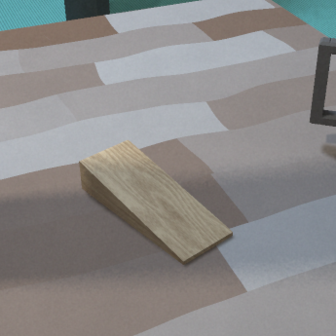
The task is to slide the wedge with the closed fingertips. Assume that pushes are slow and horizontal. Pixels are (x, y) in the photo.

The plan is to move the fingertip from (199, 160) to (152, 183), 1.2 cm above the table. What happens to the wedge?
It slides along with almost no turn.
